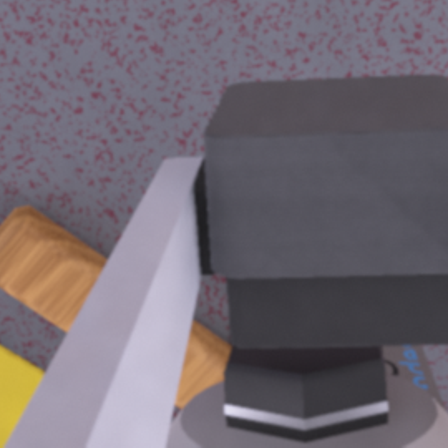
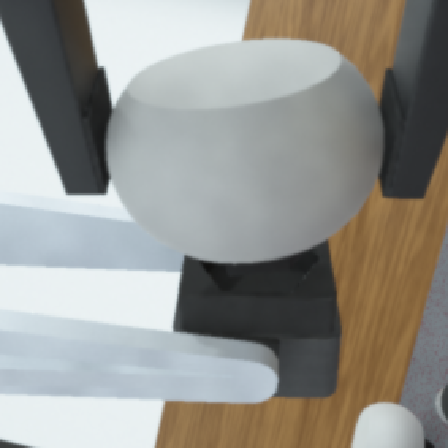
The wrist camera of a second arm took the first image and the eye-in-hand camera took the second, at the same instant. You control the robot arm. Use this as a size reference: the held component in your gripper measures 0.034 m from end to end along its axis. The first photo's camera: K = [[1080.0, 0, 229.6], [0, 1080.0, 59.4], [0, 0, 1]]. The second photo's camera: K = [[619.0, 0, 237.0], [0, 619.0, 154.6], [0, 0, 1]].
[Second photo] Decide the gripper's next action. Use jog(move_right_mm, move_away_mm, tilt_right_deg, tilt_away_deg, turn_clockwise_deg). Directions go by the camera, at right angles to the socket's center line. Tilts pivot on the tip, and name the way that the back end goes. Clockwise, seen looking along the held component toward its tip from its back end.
jog(-0.3, 5.2, 8, 0, 0)
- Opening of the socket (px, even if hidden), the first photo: [345, 297]
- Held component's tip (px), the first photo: [304, 347]
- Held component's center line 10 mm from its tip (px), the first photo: [308, 429]
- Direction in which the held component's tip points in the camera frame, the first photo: [-0.05, -1.00, -0.02]
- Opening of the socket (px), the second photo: [257, 254]
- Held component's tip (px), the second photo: [259, 243]
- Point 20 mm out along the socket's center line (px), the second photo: [258, 166]
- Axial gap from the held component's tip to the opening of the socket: 6.4 mm
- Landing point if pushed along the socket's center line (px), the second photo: [258, 271]
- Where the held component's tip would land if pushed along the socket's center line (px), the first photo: [302, 297]
